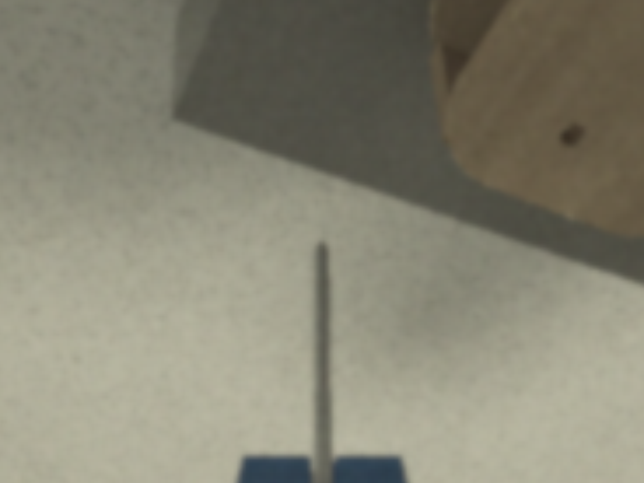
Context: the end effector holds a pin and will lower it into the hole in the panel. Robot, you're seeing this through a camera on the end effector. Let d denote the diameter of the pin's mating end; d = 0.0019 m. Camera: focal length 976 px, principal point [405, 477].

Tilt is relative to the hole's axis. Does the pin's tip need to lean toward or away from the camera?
It needs to lean toward the camera.
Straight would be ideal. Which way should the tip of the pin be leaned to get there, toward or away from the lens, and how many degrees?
Toward the lens, 17°
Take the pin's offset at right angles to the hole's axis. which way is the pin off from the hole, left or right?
left
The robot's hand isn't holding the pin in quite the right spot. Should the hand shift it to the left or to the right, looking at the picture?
It should shift it to the right.
